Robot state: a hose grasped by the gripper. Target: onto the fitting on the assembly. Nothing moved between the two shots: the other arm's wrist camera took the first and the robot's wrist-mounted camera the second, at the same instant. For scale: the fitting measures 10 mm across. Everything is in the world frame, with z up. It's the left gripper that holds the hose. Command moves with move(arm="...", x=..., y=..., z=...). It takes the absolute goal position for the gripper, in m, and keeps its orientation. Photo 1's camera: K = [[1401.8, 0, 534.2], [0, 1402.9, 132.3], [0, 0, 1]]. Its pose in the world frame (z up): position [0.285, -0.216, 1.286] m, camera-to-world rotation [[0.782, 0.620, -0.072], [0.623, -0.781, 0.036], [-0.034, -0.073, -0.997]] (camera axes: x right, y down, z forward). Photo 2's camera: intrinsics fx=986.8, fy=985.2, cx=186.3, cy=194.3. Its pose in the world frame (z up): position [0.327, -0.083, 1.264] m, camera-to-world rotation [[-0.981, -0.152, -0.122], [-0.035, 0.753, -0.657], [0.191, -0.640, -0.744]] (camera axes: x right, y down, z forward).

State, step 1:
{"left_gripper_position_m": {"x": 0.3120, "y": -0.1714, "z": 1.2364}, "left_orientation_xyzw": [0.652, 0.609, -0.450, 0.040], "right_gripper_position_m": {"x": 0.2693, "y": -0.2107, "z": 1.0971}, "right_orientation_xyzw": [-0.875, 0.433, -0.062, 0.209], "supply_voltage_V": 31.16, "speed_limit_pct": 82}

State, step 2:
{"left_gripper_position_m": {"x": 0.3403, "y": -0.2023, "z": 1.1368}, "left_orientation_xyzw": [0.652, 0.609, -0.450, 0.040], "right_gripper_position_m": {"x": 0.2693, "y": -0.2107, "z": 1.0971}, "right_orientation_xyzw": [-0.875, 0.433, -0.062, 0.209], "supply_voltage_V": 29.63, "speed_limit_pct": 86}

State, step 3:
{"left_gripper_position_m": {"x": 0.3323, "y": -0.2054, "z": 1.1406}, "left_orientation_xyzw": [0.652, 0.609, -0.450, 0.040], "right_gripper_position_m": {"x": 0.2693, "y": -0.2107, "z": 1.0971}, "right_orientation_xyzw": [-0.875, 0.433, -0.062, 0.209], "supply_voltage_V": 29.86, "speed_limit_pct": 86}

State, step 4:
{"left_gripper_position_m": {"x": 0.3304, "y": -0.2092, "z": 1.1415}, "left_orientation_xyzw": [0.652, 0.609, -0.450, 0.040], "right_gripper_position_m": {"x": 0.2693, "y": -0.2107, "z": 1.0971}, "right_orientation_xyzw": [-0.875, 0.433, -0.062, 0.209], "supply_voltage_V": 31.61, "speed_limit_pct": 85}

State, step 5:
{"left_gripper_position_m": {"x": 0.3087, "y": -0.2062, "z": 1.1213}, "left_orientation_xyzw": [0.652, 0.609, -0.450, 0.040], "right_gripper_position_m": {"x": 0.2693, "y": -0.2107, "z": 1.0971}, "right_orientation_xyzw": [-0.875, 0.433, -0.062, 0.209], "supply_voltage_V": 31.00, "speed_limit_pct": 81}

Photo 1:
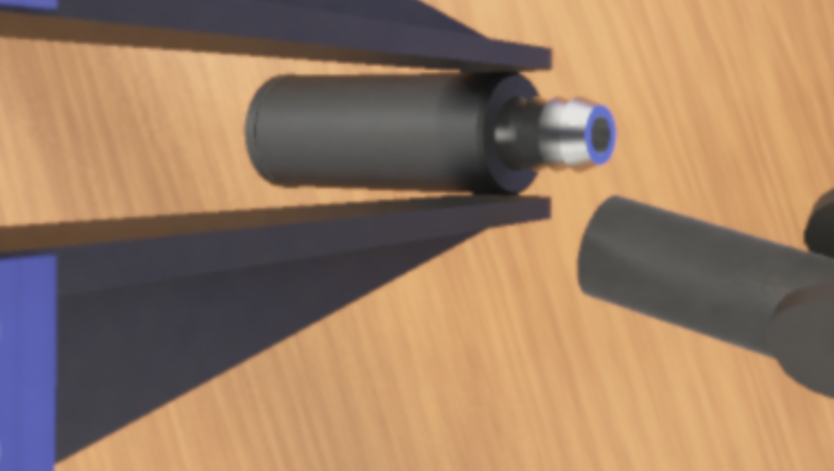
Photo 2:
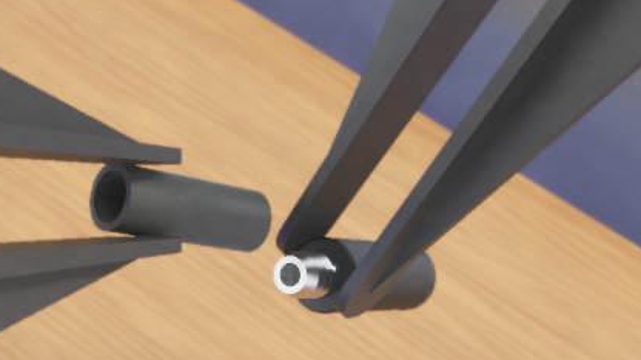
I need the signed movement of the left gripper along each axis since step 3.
{"x": -0.0236, "y": -0.0008, "z": -0.0193}
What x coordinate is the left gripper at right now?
0.3087 m
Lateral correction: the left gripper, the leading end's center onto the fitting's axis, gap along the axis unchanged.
move(arm="left", x=0.3011, y=-0.1943, z=1.1202)
